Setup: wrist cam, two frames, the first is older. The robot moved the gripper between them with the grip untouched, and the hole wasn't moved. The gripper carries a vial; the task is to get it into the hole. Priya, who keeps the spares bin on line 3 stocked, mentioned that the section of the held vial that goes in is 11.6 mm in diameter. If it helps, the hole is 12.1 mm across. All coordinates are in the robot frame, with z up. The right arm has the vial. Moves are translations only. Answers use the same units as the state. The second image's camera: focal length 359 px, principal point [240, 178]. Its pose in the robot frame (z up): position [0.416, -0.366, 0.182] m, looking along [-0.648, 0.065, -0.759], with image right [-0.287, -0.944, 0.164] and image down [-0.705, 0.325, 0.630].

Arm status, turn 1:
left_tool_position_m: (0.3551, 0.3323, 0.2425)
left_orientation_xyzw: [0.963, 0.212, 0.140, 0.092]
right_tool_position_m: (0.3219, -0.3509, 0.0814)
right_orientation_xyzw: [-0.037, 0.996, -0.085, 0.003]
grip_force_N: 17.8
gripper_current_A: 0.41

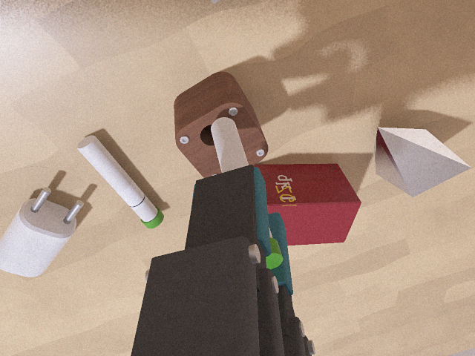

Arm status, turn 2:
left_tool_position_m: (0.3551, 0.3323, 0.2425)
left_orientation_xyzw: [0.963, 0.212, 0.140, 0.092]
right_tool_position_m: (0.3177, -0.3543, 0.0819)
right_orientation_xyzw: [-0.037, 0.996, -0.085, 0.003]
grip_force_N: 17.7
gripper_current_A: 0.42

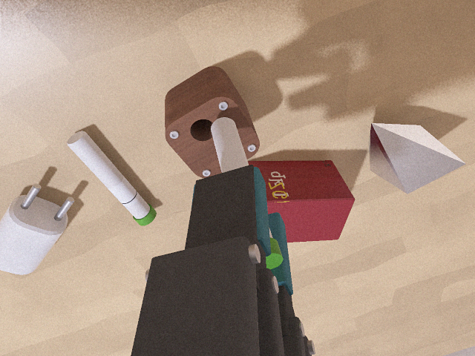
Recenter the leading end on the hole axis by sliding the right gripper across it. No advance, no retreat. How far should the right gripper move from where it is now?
(-0.0013, 0.0098, 0.0000)
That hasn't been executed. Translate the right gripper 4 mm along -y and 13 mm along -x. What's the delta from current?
(-0.0130, -0.0040, 0.0000)
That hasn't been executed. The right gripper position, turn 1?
(0.3219, -0.3509, 0.0814)
